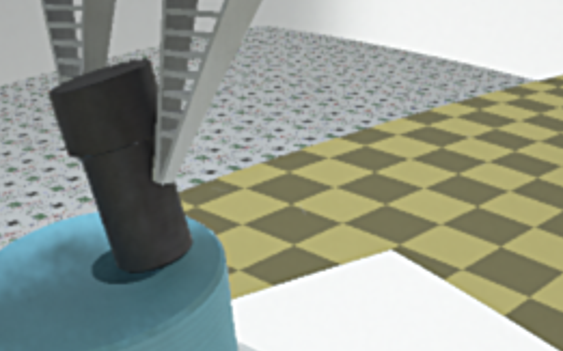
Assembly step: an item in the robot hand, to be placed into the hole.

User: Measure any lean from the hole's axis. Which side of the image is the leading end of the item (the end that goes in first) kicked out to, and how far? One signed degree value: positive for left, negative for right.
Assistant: -7°

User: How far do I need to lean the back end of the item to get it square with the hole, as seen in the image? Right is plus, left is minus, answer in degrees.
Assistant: 7°

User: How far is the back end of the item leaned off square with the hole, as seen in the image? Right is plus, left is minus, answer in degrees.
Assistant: -7°

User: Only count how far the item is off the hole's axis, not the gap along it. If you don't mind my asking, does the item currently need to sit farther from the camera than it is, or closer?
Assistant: farther

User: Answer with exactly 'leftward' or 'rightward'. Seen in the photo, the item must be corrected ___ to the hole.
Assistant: leftward

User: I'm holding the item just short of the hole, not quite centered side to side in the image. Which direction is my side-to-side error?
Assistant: Rightward.

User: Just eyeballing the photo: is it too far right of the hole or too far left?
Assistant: It's too far right.

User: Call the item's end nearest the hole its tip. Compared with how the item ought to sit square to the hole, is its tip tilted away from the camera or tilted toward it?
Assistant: Toward it

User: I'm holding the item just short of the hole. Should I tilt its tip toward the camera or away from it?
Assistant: Away from the camera.

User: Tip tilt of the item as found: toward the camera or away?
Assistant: As found, the tip is tilted 8° toward the camera.
